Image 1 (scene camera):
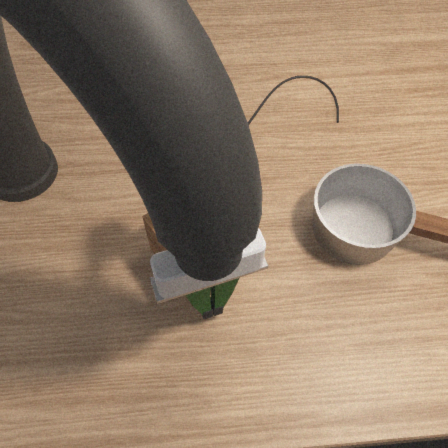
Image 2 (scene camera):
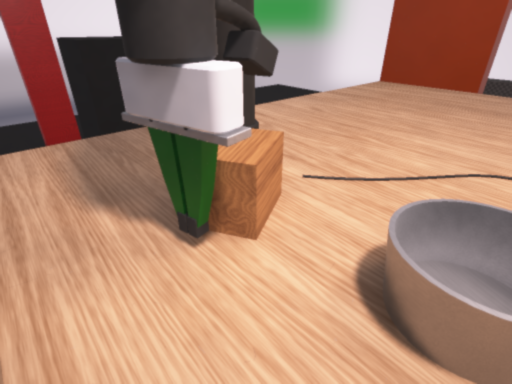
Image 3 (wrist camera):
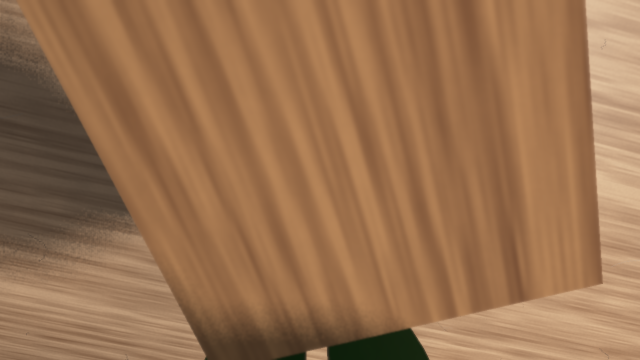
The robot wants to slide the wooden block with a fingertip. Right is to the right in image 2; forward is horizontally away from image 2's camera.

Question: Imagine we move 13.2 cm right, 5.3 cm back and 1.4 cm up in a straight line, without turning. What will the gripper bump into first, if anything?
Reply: The pan
